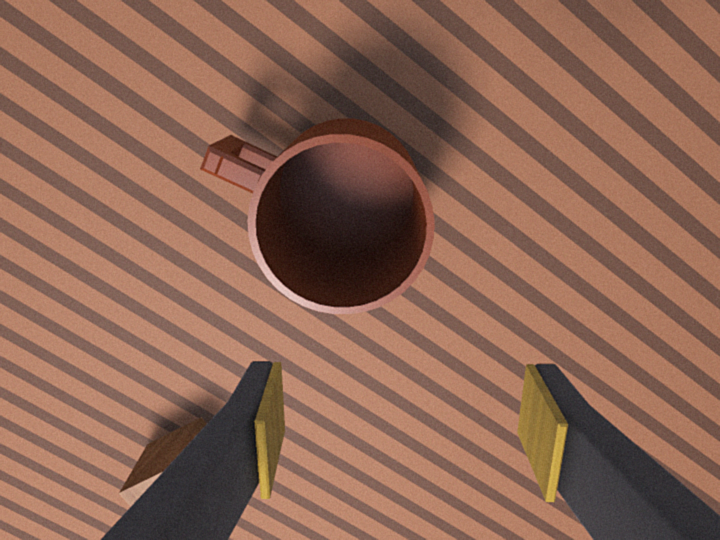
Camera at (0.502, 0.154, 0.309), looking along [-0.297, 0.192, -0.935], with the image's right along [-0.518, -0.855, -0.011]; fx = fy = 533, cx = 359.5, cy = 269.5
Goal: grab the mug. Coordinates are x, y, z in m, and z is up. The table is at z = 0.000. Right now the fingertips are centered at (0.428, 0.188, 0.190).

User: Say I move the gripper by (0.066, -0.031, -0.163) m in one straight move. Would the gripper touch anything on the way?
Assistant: Yes.
